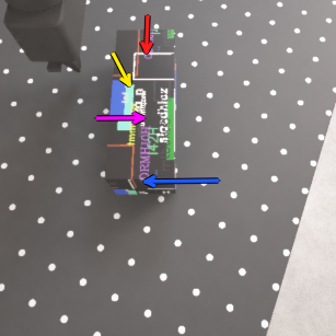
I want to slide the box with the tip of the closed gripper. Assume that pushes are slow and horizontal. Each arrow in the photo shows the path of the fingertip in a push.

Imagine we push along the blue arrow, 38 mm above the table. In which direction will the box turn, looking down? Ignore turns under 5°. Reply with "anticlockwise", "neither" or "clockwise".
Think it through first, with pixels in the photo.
The push goes from (217, 180) to (145, 181).
In the photo, it goes mostly left.
The center of mass is at (145, 110). Projected to the push's height, it's at (144, 105).
The push's line passes below the center of mass.
Pushing left, below the center of mass, turns it clockwise.
Answer: clockwise
